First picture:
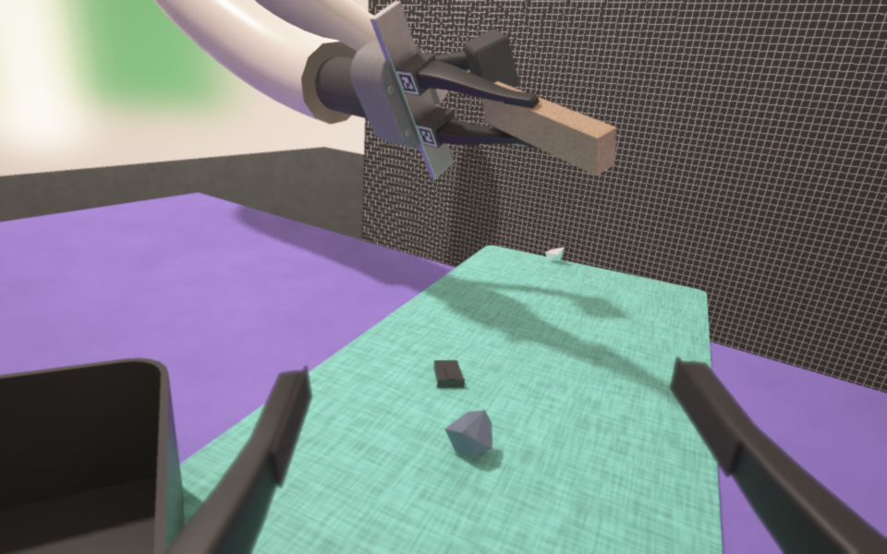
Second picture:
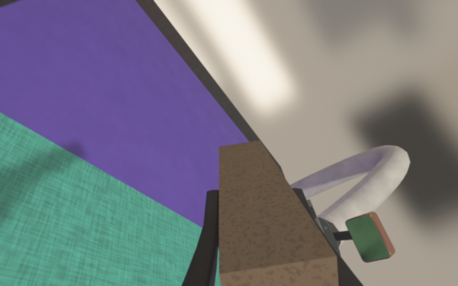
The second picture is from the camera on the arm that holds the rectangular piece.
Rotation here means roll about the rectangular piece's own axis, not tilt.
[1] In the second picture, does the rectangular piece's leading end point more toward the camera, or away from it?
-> away
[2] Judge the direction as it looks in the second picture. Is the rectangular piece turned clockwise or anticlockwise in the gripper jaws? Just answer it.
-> anticlockwise
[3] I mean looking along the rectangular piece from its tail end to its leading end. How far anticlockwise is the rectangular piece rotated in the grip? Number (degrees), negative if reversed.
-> 7
